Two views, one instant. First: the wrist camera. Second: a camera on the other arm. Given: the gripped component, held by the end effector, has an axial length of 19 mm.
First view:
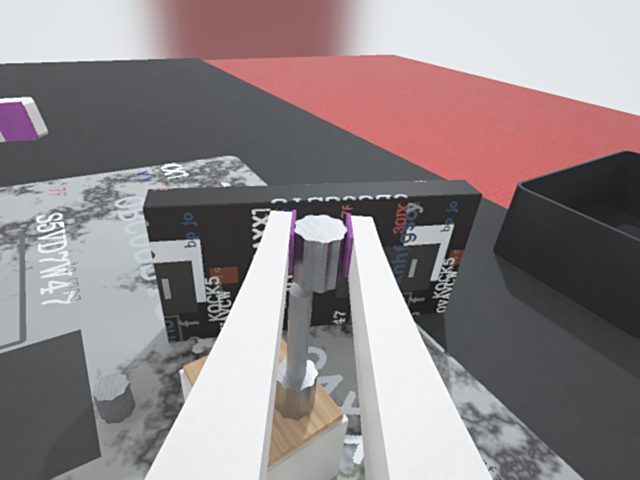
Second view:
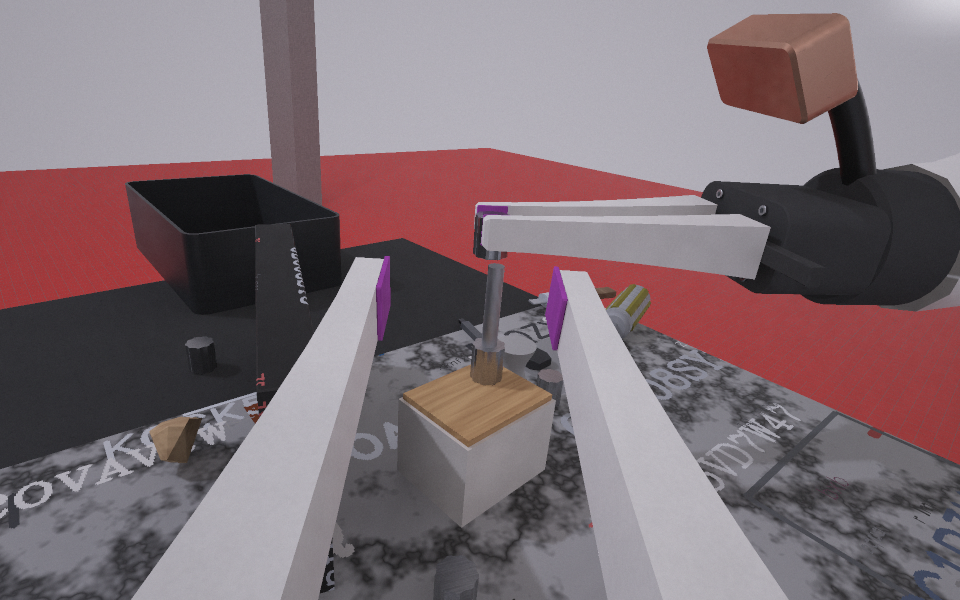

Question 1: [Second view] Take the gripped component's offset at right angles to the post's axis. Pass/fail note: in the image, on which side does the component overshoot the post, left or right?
Left
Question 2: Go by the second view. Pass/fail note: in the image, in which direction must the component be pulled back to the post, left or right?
Right
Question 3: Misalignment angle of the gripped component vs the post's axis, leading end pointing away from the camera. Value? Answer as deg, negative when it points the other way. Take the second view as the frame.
0
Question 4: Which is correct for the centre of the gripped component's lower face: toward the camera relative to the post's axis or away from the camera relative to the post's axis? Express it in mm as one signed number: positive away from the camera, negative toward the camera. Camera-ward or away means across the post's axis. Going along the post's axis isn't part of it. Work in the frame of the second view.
+4.2
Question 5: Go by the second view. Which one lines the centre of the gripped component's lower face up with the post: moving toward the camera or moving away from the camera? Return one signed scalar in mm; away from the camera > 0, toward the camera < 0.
-4.2
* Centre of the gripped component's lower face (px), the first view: (316, 277)
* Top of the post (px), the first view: (301, 290)
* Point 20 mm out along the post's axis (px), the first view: (304, 238)
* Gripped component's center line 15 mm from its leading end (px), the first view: (319, 238)
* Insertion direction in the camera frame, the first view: [-0.07, 0.84, 0.54]
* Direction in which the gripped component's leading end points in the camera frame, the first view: [-0.07, 0.84, 0.54]
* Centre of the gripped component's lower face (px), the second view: (490, 254)
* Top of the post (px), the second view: (496, 266)
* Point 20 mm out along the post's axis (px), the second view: (500, 223)
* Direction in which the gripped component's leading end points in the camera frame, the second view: [-0.06, 0.92, 0.40]
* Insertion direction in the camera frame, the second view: [-0.07, 0.92, 0.39]
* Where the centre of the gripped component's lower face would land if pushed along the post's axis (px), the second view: (489, 262)
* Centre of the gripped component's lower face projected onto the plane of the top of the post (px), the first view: (316, 286)
